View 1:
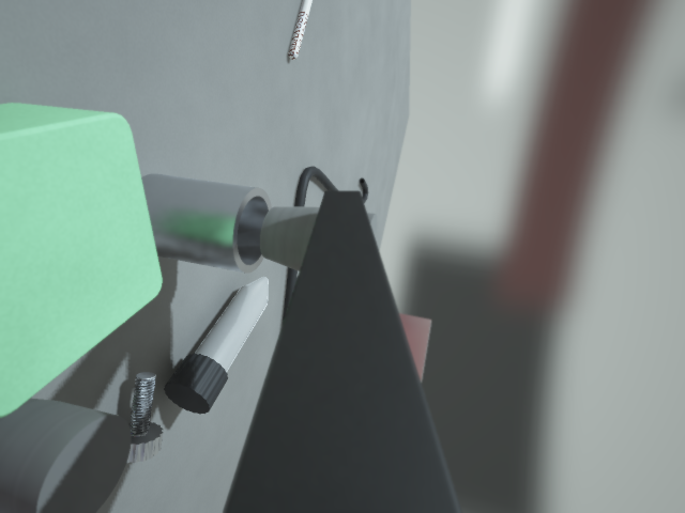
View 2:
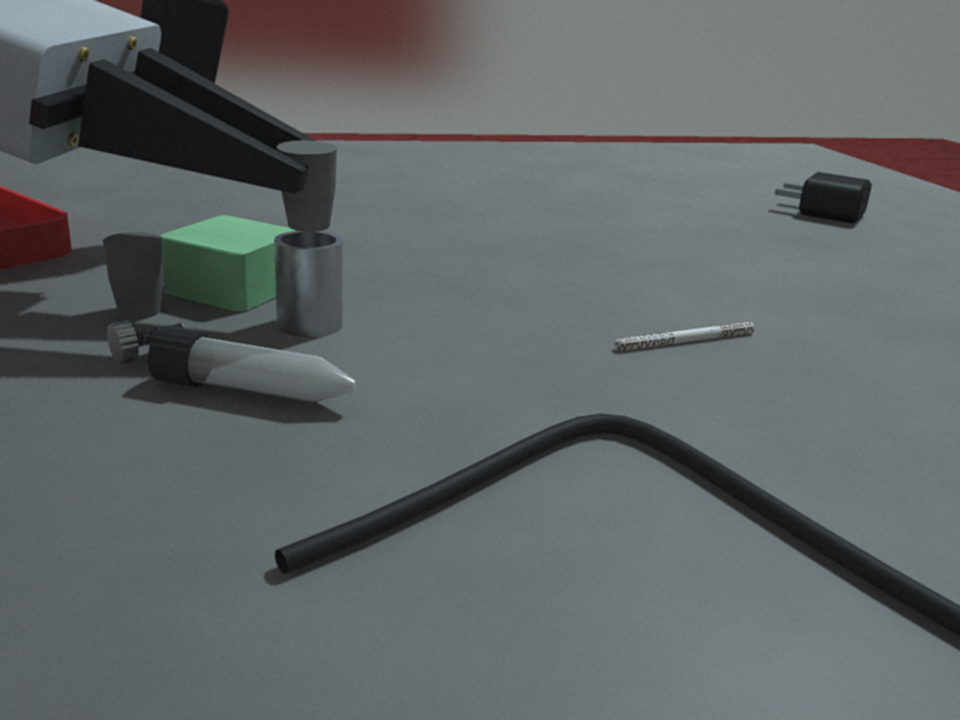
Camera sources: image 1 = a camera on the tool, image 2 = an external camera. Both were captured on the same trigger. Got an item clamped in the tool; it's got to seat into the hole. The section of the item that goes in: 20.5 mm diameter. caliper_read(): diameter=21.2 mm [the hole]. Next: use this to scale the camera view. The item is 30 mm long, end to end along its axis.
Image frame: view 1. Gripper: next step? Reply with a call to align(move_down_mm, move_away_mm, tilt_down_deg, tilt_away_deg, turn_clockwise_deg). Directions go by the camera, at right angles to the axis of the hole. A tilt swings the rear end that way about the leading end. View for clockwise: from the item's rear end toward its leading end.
align(0.3, 0.0, -1, -1, 0)
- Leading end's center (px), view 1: (271, 232)
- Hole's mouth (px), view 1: (254, 230)
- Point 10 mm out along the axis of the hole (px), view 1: (285, 236)
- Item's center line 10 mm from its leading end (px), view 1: (302, 238)
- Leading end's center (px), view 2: (309, 225)
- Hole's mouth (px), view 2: (308, 239)
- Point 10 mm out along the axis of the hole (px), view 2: (308, 214)
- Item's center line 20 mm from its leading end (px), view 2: (307, 174)
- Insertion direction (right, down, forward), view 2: [-0.06, 0.91, 0.40]
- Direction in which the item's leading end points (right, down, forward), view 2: [-0.06, 0.90, 0.43]
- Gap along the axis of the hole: 5 mm
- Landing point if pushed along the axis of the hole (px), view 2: (309, 239)
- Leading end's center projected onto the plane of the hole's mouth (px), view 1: (254, 230)

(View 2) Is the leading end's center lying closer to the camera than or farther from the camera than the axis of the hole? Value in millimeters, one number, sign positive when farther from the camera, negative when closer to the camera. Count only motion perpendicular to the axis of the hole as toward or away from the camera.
0
